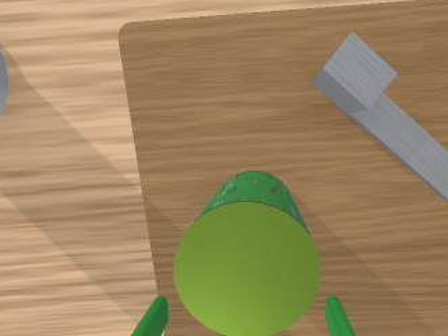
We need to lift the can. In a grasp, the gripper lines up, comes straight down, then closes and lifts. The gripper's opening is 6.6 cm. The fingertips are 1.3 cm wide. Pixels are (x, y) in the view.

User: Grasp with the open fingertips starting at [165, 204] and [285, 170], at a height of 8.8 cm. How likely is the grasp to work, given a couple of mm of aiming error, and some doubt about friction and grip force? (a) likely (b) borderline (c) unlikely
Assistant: c
